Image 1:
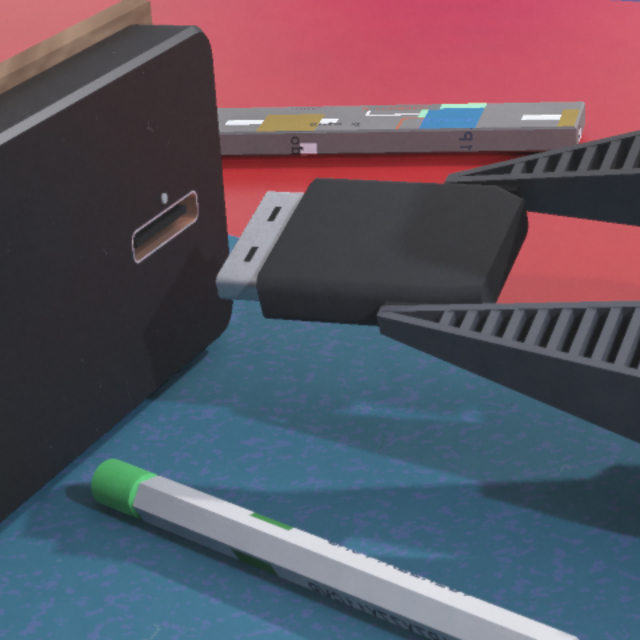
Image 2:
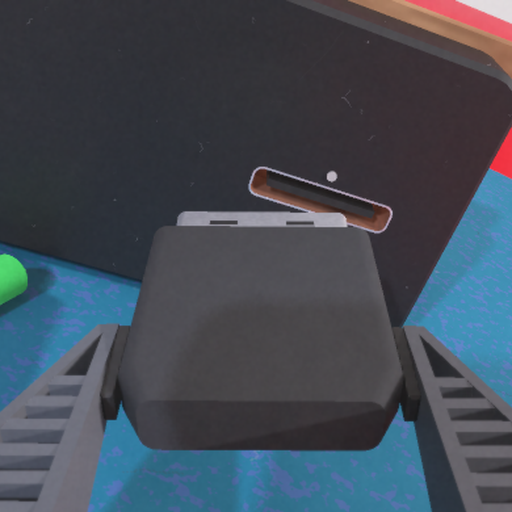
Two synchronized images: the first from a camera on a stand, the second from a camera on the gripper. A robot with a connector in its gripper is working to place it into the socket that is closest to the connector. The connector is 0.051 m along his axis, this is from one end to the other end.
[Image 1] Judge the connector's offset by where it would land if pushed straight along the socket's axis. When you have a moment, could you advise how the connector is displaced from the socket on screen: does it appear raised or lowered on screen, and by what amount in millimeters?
Lowered, 2.6 mm

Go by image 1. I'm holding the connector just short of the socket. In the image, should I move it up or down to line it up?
up

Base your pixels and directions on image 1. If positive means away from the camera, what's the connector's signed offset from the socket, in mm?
-13.2 mm

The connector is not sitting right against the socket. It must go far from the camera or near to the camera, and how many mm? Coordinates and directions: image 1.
Far from the camera, by 13.2 mm.

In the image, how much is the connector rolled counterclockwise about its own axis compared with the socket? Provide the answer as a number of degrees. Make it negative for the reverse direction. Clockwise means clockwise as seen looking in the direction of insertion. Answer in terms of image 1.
+18

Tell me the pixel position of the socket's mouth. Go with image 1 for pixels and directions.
(165, 226)

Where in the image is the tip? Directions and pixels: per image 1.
(244, 244)

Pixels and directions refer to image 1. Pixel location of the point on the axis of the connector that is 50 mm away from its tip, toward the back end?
(500, 258)

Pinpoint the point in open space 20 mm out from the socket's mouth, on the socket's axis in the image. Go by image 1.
(260, 231)

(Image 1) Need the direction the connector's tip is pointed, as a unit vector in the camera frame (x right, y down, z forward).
[-0.92, -0.10, 0.37]

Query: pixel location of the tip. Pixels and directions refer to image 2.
(261, 225)

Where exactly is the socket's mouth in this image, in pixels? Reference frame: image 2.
(321, 200)

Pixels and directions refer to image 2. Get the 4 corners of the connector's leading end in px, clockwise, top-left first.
(177, 210), (346, 212), (344, 238), (179, 237)

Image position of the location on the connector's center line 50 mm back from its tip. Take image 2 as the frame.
(260, 420)

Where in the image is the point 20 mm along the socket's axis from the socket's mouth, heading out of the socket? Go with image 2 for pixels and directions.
(328, 248)

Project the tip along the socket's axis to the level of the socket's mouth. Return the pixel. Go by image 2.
(262, 172)

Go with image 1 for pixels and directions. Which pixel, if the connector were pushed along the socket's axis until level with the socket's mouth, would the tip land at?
(135, 237)
